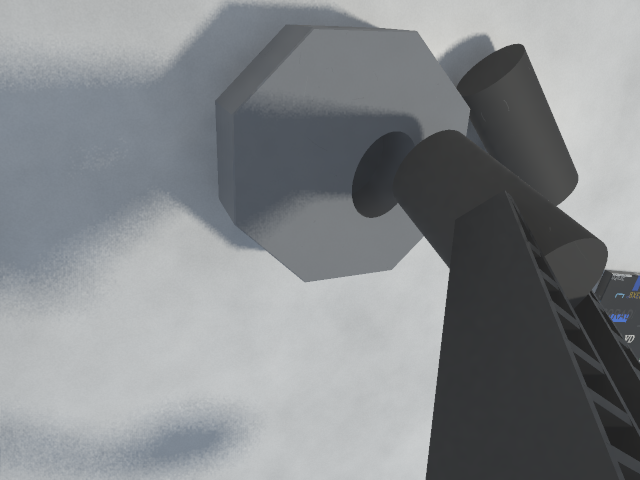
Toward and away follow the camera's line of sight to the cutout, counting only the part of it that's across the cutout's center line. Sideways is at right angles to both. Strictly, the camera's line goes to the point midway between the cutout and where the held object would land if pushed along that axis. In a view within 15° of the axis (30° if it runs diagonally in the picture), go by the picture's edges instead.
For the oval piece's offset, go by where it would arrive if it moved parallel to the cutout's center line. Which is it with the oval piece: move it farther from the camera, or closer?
Move it closer to the camera, 9 mm.
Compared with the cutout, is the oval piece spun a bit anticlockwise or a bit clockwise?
clockwise
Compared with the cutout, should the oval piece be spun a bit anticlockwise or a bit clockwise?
anticlockwise
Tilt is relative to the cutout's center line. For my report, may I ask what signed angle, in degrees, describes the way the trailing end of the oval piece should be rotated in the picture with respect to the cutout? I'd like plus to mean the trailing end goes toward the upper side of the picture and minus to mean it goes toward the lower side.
+10°
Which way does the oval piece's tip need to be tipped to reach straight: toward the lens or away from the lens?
Toward the lens, by 2°.
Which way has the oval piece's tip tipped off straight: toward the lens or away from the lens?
Away from the lens, by 2°.
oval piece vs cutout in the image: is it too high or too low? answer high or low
high
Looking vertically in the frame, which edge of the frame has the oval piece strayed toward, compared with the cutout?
The top edge
